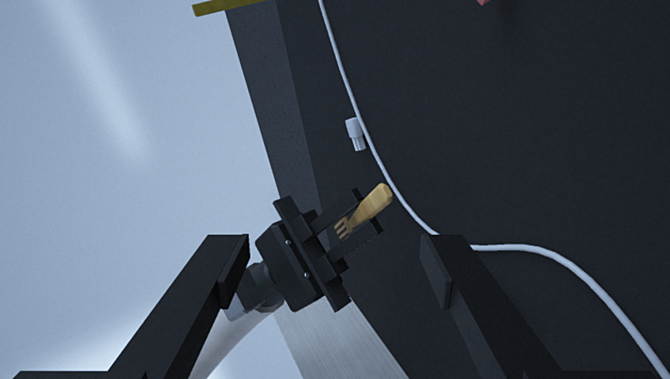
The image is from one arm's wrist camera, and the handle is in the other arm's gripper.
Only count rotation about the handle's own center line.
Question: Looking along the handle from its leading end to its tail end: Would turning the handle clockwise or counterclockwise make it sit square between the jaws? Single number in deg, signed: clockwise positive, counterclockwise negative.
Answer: -4
